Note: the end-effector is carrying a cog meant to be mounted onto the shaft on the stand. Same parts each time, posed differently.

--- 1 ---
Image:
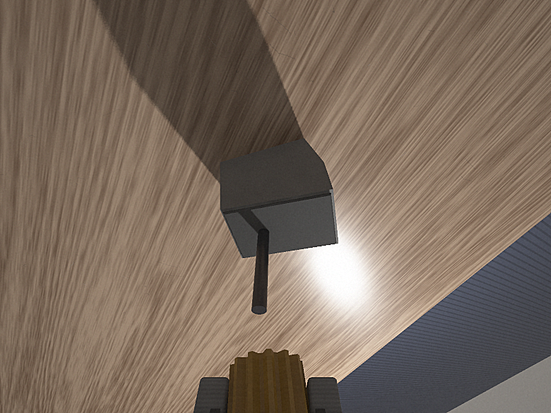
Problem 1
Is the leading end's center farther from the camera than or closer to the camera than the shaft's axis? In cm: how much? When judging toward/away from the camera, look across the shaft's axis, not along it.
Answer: Farther, 0.02 cm

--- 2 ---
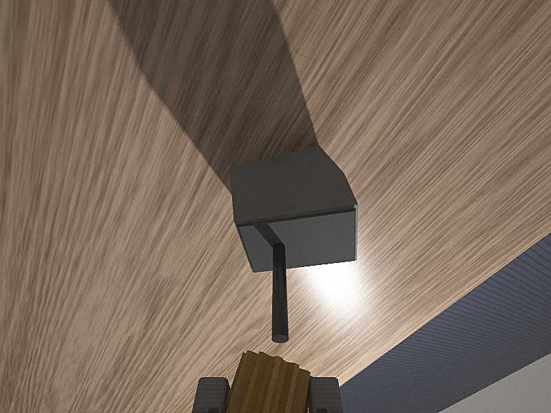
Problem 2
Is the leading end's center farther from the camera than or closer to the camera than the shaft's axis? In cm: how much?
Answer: Farther, 0.02 cm
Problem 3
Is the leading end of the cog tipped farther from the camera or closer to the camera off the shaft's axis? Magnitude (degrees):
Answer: Closer, 9 degrees
